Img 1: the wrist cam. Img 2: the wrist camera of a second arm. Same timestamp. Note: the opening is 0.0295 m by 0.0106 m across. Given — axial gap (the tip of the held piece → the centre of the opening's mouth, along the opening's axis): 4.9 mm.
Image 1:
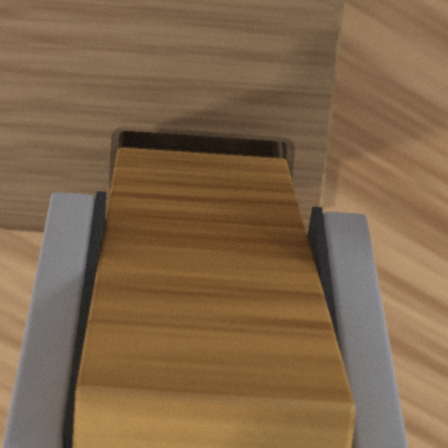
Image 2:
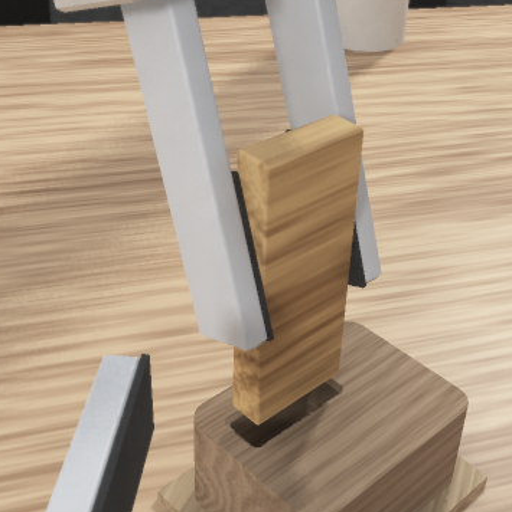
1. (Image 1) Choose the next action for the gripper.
It's lined up and straight, so guide it straight in.

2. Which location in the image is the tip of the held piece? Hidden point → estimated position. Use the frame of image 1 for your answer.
(200,178)

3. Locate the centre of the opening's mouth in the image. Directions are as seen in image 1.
(201,167)

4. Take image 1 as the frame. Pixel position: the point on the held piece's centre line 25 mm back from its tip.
(203,242)

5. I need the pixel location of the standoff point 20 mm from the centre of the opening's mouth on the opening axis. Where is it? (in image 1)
(203,213)

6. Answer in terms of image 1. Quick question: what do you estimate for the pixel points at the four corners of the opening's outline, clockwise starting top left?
(118,132), (288,144), (282,201), (115,189)

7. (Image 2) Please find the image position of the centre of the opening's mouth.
(285,404)

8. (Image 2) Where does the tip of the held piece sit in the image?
(287,389)

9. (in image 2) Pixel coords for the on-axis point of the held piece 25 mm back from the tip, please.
(291,311)

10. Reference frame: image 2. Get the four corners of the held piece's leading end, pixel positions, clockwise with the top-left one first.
(235,406), (313,357), (336,373), (257,424)

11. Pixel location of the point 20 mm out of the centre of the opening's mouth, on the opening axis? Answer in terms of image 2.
(289,344)

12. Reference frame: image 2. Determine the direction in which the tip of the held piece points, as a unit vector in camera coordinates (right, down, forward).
[-0.07, 0.85, 0.52]

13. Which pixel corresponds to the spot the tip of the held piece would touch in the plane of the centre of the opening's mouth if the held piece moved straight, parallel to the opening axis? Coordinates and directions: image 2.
(286,403)

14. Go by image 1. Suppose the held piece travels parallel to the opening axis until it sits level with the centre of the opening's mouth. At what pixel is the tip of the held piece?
(199,167)
